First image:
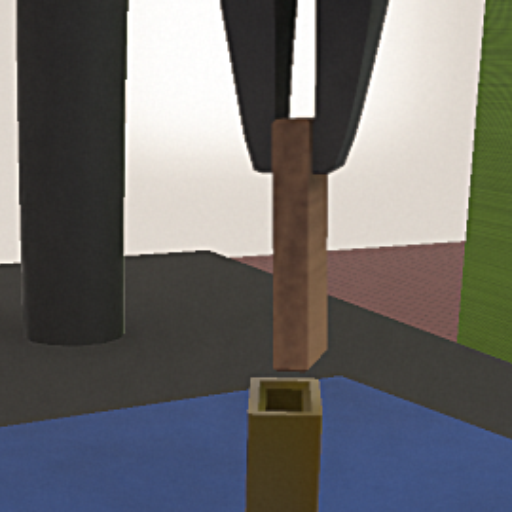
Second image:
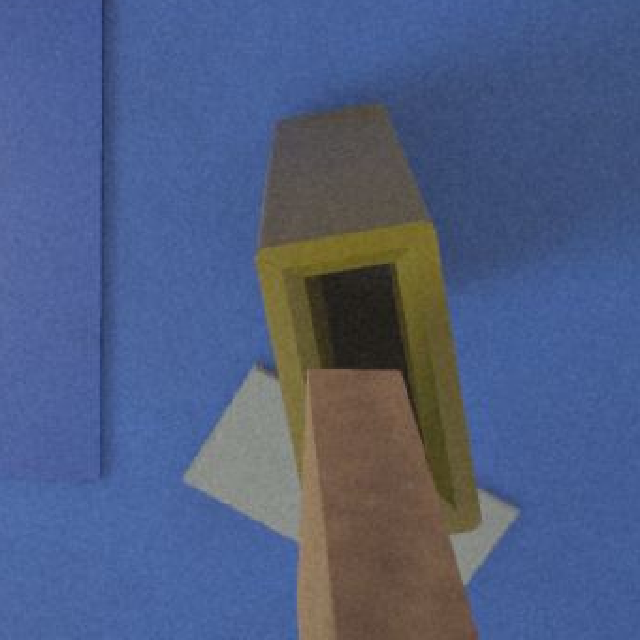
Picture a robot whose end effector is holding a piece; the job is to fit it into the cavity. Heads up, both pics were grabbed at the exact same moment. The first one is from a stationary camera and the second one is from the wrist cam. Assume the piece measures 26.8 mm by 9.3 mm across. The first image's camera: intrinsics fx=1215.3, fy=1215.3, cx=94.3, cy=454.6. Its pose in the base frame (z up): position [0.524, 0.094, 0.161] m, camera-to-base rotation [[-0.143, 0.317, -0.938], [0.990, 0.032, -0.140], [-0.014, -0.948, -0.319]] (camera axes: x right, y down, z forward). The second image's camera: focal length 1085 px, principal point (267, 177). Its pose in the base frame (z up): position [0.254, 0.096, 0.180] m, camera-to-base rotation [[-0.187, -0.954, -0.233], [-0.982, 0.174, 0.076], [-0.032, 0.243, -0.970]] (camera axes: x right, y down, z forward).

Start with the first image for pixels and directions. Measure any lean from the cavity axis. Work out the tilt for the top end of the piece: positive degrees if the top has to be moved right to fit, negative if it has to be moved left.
+2°

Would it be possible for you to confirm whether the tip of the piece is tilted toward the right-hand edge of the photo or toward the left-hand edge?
It is tilted toward the right-hand edge.

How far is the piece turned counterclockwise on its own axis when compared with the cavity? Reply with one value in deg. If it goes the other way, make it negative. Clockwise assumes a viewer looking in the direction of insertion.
-12

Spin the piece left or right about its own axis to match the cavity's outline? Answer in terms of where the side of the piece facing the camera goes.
Right

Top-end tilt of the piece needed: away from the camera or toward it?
The top end needs tilting 2° toward the camera.

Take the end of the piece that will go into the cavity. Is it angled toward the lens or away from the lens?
Toward the lens

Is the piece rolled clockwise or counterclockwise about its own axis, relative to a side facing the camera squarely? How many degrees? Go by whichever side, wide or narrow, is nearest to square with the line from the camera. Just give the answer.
11° clockwise

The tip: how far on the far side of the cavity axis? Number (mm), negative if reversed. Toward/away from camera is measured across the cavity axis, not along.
+6

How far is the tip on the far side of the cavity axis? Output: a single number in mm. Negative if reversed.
+6

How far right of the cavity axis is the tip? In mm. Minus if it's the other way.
+4

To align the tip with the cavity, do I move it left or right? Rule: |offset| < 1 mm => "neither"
Left

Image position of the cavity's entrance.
(284, 395)

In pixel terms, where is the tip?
(300, 362)

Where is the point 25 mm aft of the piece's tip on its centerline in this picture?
(300, 270)

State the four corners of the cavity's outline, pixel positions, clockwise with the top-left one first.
(266, 381), (302, 382), (304, 410), (265, 409)

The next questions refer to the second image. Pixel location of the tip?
(346, 484)

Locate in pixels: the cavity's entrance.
(371, 393)

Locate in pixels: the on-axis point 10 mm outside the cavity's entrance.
(377, 437)

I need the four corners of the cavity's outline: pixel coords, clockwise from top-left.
(303, 283), (397, 267), (436, 499), (347, 512)

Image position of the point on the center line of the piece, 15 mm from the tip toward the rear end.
(360, 575)

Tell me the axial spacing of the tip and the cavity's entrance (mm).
8

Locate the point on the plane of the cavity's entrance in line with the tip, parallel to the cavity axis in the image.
(343, 447)

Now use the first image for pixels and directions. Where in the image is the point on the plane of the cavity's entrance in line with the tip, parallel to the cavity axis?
(299, 390)
